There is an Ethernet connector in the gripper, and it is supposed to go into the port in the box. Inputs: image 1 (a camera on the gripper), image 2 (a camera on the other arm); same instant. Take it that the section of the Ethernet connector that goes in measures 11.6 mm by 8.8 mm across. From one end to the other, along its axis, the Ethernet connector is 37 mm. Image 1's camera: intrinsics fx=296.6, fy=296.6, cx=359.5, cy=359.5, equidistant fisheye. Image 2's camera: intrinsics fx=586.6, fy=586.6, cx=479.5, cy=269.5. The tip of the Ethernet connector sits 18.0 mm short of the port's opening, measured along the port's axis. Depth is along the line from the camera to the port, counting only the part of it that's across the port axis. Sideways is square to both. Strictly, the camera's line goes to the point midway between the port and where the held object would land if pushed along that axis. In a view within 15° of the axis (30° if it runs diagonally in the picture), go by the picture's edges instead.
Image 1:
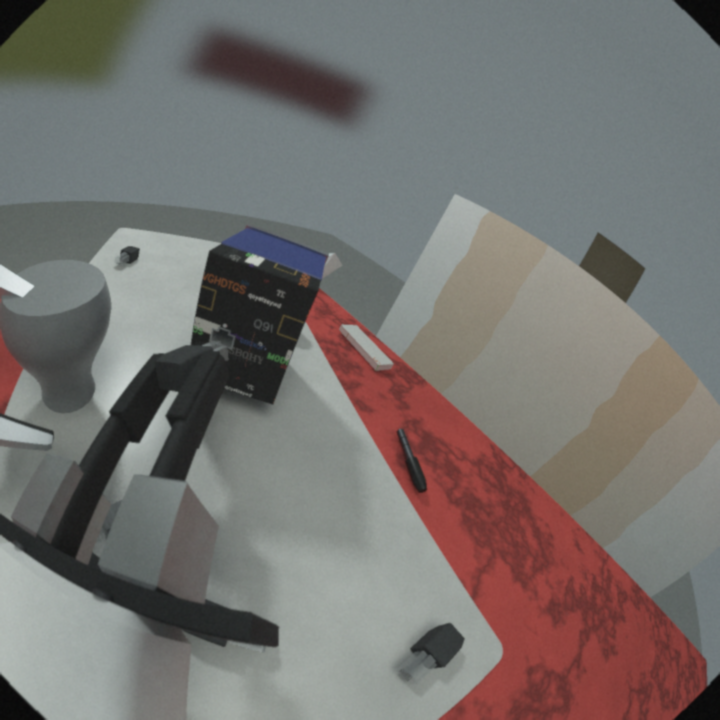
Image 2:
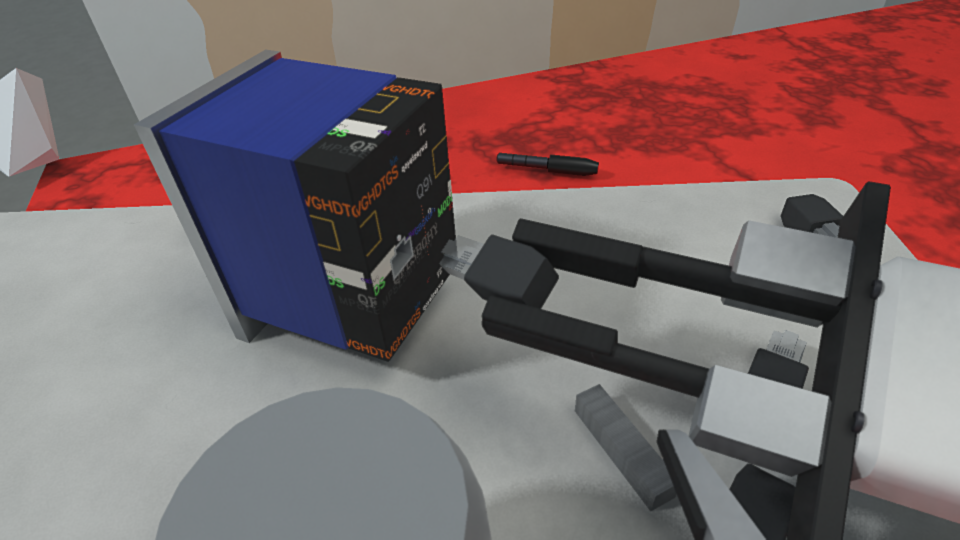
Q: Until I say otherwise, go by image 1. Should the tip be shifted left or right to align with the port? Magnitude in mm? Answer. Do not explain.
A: 2.1 mm left
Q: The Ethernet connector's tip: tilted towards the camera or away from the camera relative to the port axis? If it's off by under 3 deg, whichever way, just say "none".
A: Away
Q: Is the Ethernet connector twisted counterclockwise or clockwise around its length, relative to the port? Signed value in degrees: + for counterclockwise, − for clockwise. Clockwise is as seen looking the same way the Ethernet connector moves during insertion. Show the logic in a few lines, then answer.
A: Across its tip, its midline runs from [217, 343] to [219, 360]
Matched to the port, that would run from [220, 344] to [216, 359]
So it's rolled about 24° counterclockwise
Answer: 24
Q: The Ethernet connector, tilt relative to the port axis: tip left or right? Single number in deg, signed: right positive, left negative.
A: 20
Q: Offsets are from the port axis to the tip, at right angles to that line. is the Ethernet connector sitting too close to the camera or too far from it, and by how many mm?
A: too close to the camera, 5.0 mm
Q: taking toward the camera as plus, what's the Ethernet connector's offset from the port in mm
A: +5.0 mm
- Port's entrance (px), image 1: [222, 338]
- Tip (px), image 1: [218, 352]
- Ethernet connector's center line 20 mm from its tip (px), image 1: [193, 364]
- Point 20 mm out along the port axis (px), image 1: [209, 358]
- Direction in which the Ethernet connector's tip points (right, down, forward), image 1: [0.13, -0.28, 0.95]
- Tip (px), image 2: [452, 254]
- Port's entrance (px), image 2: [402, 257]
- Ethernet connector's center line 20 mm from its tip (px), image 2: [498, 271]
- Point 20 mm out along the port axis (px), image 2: [454, 271]
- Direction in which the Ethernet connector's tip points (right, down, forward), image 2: [-0.73, -0.28, 0.63]
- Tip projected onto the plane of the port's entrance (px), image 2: [405, 242]
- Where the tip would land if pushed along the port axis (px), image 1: [229, 334]
